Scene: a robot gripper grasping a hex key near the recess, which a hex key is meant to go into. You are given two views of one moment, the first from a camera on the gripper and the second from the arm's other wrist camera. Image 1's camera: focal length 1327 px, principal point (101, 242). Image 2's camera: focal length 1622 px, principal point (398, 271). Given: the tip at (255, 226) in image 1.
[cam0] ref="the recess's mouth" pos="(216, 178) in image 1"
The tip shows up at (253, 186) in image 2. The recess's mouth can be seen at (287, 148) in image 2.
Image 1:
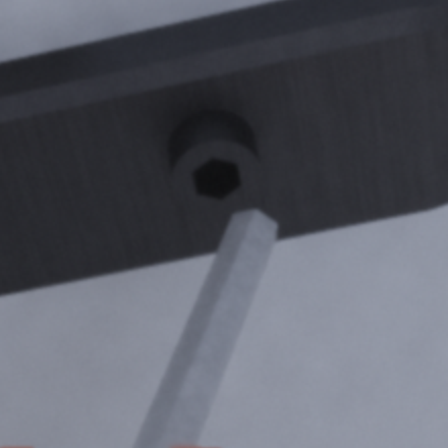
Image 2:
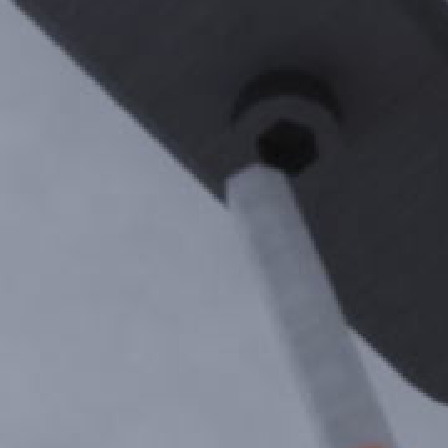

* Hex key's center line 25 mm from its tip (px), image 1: (182, 404)
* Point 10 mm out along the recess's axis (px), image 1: (225, 233)
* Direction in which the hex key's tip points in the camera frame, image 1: [0.34, -0.65, 0.68]
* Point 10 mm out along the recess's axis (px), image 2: (288, 198)
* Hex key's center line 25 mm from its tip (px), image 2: (343, 411)
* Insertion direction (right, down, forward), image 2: [-0.07, -0.48, 0.87]
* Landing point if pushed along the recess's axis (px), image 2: (255, 130)
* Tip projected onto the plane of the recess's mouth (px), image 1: (243, 165)

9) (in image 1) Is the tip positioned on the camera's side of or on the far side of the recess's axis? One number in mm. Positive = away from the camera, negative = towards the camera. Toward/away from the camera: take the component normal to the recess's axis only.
-1.1

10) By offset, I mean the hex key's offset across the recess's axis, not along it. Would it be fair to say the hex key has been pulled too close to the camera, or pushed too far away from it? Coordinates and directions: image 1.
pulled

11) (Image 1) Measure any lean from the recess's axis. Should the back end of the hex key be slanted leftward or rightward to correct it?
It should be slanted rightward.

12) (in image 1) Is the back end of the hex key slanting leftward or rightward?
It slants leftward.

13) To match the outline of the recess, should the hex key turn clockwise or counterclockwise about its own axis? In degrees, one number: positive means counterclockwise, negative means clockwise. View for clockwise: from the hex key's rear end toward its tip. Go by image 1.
14

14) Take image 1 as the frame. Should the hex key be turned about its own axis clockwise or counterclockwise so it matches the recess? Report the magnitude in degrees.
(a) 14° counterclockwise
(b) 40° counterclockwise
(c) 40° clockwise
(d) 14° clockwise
a

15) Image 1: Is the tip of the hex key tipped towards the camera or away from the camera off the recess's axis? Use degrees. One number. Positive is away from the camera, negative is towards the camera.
-2

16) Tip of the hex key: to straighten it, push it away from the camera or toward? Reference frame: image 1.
Away
